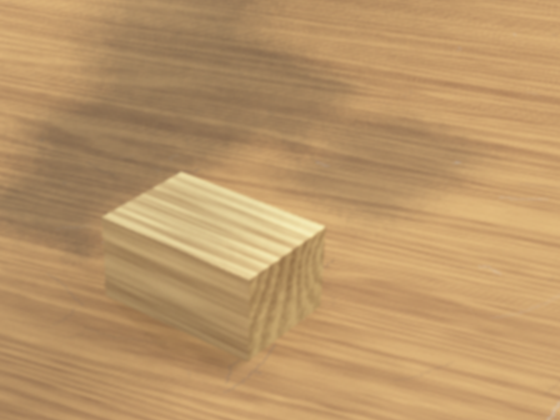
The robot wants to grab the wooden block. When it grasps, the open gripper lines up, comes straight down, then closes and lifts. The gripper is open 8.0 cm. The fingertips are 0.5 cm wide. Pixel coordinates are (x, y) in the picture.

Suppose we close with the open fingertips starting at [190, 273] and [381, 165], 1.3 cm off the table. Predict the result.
A finger hits the wooden block on the way in.
